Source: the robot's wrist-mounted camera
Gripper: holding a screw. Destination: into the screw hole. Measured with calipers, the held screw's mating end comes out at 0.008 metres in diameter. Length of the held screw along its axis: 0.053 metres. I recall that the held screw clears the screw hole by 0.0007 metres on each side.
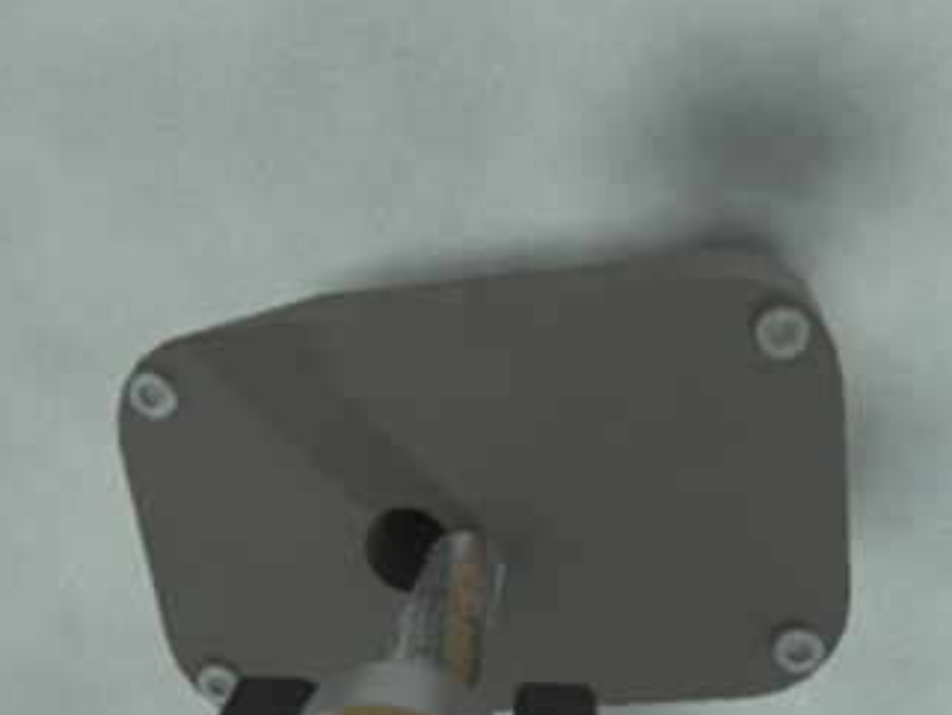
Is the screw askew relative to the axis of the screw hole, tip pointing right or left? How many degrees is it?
Left, 6 deg
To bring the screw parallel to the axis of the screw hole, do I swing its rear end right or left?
Left
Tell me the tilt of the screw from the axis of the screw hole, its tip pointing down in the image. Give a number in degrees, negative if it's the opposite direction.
0
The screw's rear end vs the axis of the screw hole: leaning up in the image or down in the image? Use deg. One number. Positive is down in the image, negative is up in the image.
0
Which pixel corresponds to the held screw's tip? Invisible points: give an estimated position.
(465, 567)
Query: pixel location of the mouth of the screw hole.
(408, 550)
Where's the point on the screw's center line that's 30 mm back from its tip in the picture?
(427, 680)
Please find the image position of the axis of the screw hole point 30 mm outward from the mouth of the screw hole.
(316, 652)
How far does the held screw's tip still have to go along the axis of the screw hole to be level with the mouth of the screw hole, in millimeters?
3 mm
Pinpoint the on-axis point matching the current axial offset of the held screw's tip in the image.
(402, 557)
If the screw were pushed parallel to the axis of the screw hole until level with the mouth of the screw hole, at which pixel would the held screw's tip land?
(470, 559)
